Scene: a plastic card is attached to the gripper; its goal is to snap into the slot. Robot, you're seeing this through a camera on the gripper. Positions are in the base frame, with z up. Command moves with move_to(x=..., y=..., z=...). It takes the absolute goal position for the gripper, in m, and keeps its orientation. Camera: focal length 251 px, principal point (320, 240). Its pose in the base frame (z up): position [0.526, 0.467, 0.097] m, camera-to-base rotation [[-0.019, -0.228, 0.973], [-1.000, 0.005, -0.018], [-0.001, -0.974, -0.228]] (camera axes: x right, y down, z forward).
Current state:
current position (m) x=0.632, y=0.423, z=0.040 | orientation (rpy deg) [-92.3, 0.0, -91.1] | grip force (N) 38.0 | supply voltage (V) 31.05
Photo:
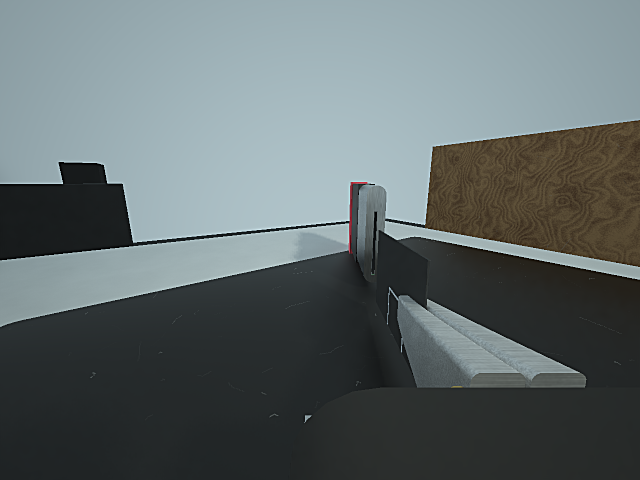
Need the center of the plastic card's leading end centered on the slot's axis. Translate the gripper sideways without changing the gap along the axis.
move_to(x=0.632, y=0.419, z=0.048)
